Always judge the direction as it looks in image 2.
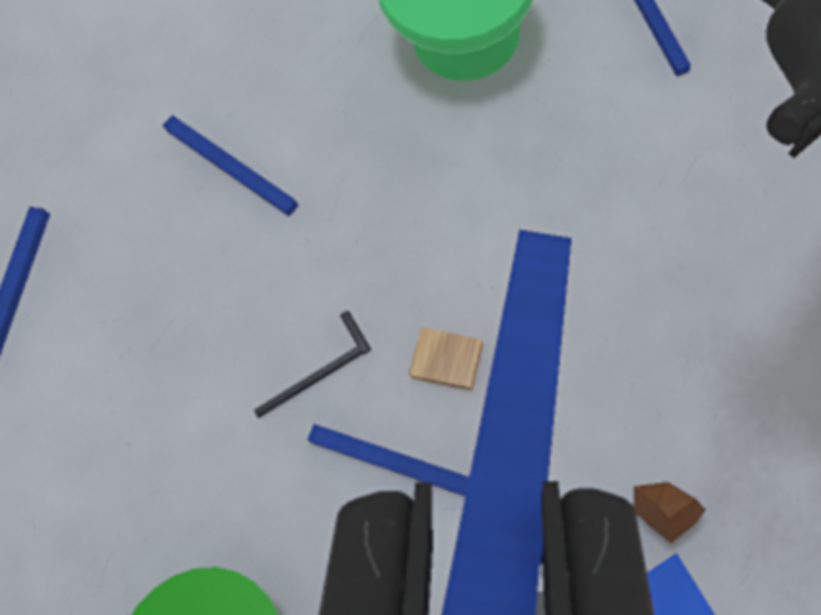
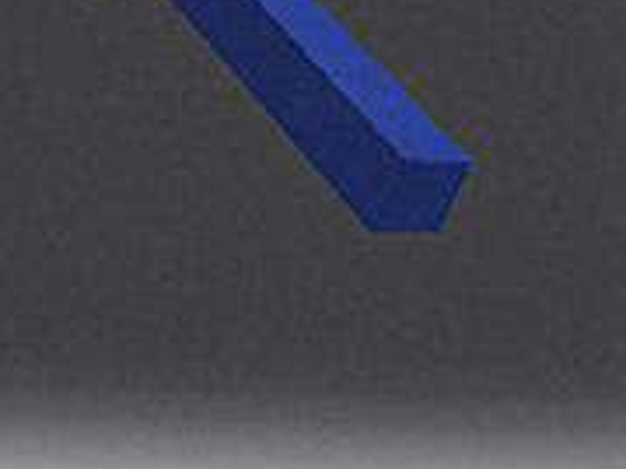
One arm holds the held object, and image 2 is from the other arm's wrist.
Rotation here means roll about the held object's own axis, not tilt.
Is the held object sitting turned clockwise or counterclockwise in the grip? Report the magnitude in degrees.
7° counterclockwise
